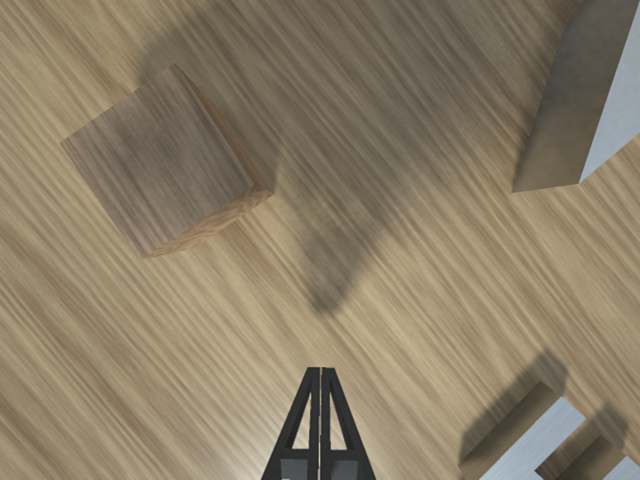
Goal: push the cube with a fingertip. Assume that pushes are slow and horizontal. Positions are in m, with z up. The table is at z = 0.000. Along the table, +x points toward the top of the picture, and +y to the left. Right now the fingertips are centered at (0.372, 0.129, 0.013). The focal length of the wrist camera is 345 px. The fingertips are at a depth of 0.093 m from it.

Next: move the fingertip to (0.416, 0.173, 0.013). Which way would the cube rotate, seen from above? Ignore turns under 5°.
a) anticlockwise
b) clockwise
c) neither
b
